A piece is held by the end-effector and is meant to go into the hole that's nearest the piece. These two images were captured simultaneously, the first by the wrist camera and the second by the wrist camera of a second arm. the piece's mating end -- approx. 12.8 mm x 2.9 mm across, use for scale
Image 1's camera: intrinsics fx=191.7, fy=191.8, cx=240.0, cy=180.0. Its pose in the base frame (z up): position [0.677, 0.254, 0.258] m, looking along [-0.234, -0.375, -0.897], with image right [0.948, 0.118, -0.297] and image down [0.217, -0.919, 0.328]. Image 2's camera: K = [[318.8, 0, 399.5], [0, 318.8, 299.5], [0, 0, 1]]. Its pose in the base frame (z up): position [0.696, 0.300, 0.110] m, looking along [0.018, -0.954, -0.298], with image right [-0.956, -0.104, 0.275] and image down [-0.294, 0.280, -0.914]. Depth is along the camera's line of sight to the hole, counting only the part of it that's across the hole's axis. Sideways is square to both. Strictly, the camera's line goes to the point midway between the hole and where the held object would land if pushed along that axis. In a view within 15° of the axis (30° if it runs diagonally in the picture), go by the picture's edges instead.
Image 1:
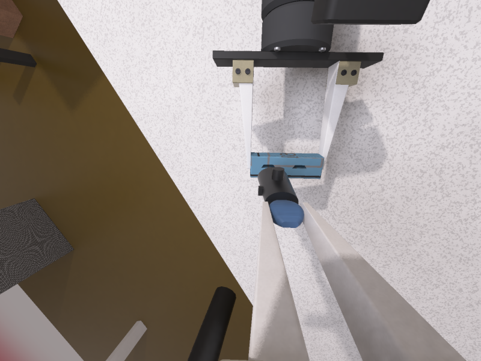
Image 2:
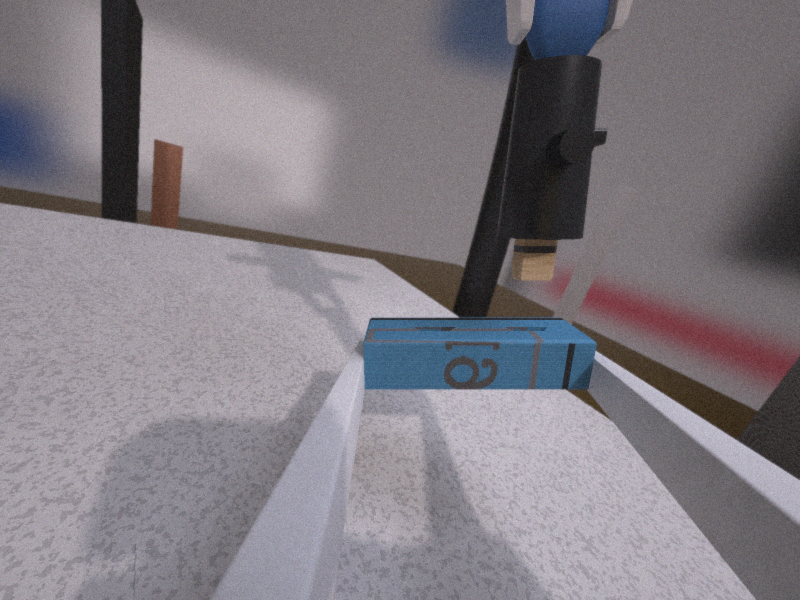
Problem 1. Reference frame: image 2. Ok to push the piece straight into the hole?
Yes. It's lined up and straight, so guide it straight in.
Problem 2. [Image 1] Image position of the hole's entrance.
(268, 166)
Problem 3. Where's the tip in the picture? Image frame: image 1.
(270, 172)
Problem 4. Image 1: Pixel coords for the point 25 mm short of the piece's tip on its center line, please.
(274, 183)
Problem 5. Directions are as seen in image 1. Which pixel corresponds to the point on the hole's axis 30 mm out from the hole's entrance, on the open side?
(272, 177)
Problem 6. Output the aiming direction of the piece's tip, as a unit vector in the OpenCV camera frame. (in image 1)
[0.02, -0.38, 0.93]
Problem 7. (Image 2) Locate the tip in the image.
(533, 279)
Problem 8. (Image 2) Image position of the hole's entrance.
(527, 329)
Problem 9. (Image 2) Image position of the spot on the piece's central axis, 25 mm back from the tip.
(544, 192)
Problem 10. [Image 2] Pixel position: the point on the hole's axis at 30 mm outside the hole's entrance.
(539, 232)
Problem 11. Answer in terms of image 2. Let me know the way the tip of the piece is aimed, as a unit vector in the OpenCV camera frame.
[0.00, 0.96, 0.28]
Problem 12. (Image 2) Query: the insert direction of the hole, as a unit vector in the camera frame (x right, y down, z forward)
[0.00, 0.96, 0.28]
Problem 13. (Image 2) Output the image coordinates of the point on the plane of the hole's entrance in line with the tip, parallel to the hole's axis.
(527, 329)
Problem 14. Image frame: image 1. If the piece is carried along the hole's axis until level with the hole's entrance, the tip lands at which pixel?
(268, 166)
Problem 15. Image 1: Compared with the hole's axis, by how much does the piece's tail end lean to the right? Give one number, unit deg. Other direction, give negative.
0.0
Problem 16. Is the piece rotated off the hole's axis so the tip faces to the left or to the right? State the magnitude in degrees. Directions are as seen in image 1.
0.0°
